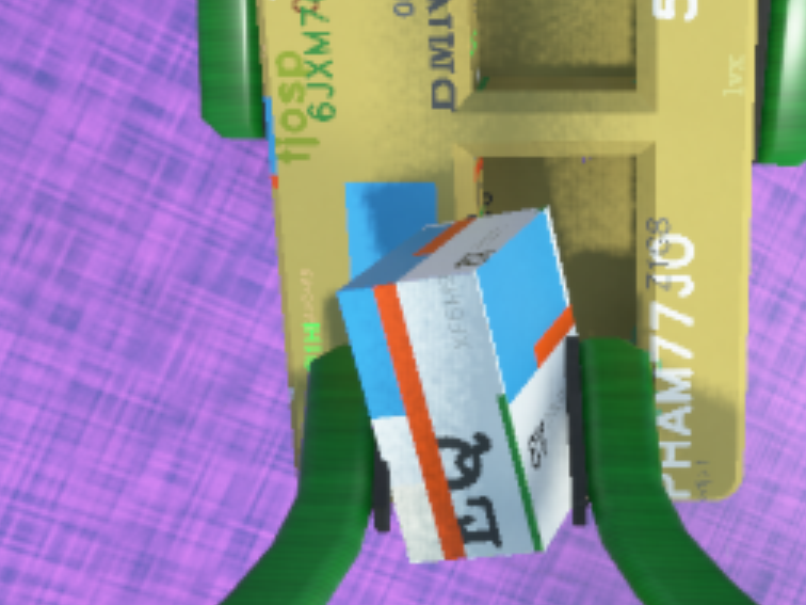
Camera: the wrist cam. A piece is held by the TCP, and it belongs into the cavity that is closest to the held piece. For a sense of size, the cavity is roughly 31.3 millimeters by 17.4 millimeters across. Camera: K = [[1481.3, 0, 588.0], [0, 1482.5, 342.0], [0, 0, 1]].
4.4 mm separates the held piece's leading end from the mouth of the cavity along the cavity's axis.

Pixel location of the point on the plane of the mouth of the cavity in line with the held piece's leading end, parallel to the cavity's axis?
(518, 327)

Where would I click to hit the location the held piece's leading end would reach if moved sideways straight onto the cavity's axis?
(555, 314)

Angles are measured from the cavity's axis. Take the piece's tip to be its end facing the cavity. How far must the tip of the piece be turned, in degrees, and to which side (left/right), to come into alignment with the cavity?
13 degrees, left

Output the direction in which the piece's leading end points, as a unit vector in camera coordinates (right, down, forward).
[0.25, -0.33, 0.91]

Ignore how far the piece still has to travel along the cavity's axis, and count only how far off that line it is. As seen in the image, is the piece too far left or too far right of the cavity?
Too far left

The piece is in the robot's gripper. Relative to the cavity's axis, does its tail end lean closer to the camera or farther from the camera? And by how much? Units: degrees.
farther, 2°

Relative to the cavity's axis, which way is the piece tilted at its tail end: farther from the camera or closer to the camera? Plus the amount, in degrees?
farther, 2°

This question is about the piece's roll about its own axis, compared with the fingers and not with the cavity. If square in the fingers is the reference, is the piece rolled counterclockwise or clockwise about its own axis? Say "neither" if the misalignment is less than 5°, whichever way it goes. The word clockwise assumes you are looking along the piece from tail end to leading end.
counterclockwise

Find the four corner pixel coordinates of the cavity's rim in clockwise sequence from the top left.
(472, 160), (637, 159), (636, 433), (482, 434)

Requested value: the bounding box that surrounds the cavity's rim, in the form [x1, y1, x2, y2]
[472, 159, 637, 434]

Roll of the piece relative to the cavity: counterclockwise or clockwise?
counterclockwise

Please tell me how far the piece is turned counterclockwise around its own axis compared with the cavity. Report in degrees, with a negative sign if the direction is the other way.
12

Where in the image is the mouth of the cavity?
(557, 301)

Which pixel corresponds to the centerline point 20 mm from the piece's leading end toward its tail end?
(454, 409)

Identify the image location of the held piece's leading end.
(515, 340)

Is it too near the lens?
No
